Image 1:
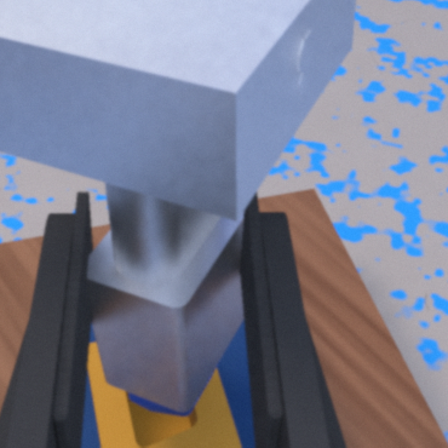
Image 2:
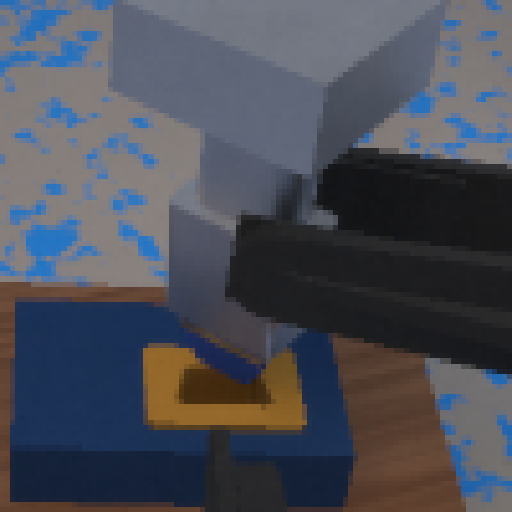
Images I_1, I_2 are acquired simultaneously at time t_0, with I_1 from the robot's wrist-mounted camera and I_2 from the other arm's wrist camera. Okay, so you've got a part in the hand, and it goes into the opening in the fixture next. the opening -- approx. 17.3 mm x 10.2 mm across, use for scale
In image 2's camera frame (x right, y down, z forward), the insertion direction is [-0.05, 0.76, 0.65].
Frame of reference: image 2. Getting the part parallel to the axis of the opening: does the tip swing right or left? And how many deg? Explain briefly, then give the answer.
Tip at (230, 362)
50 mm back along its center line: (265, 123)
If it were straight, that would be at (265, 123)
The difference has a component of 0.0 px right
At about 6.34 px/mm, that's 0.0 / 6.34 = 0.0 mm
Its upper end leans asin(0.0 / 50) = 0° that way
Final answer: 0°
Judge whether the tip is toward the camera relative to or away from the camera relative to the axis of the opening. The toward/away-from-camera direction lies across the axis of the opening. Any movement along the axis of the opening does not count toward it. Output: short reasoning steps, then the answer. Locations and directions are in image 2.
Image 2: tip at (230, 362), opening at (223, 385)
Image 1: tip at (181, 389), opening at (159, 397)
Let g be the gap along the axis, d the offset away from image 2's camera, and s the offset to the right in image 2
s ≈ 0.7 mm
In image 2 it looks 4.3 mm out along the axis: 0.75 g + 0.66 d = 4.3
In image 1 it looks 3.6 mm across the axis (right is positive): 1.0 d - 0.05 s = 3.6
Solving: g = 2.5 mm, d = 3.6 mm
Final answer: Away
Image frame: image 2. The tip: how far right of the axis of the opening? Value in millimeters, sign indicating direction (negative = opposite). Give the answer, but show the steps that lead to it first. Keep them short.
Tip at (230, 362), opening at (223, 385)
Gap along the axis ≈ 2.5 mm
Pushed straight in, it lands at (229, 372)
Its miss has a component of 4.0 px right
Scale that way ≈ 5.57 px/mm
Offset = 4.0 / 5.57 = 0.7 mm
Final answer: 0.7
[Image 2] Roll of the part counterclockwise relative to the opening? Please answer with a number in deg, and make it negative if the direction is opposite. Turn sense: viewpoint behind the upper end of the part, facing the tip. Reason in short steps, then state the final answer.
Across its tip, its midline runs from (205, 349) to (256, 376)
Matched to the opening, that would run from (199, 361) to (261, 363)
So it's rolled about 39° clockwise
Final answer: -39
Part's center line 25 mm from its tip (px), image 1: (174, 276)
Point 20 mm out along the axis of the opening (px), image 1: (151, 310)
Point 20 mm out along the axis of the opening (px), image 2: (235, 298)
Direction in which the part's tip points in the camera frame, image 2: [-0.05, 0.76, 0.65]
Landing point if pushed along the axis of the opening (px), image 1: (182, 399)
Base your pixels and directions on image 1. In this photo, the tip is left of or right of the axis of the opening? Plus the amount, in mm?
3.6 mm right
